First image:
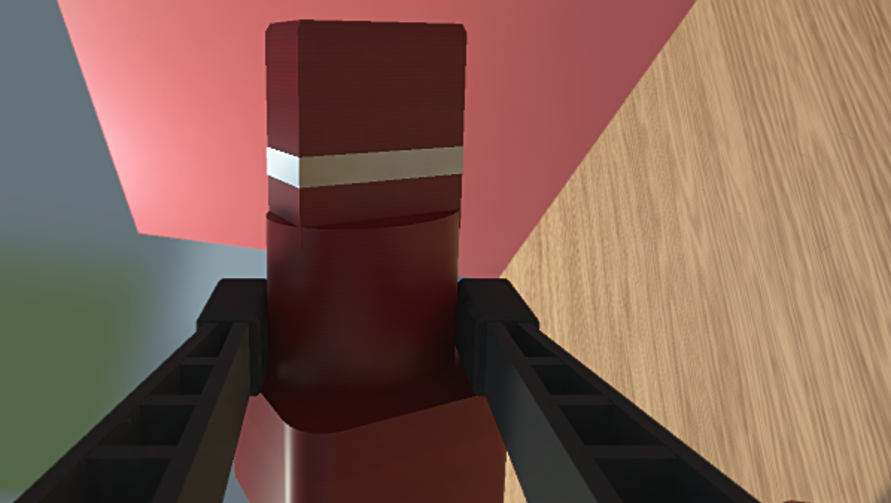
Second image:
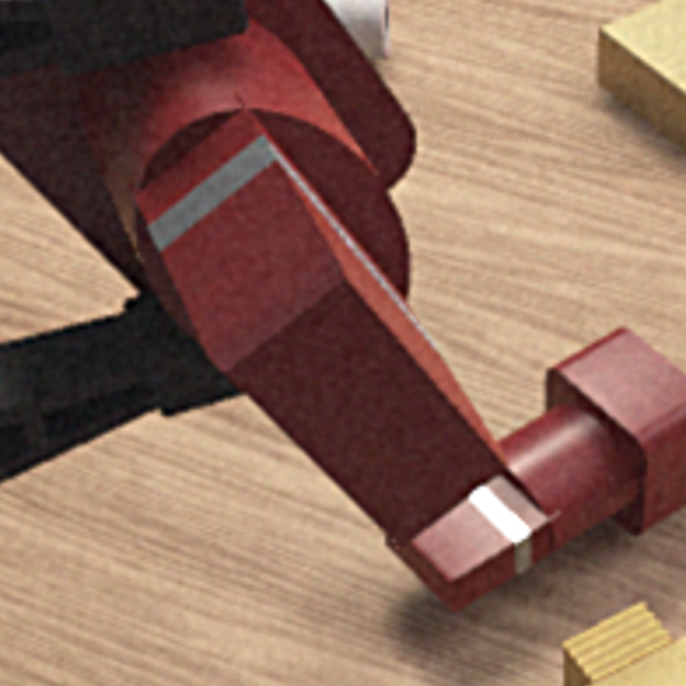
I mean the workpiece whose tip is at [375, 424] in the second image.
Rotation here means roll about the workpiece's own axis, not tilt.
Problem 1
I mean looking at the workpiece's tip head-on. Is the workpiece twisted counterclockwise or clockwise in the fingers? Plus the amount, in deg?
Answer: 26° counterclockwise
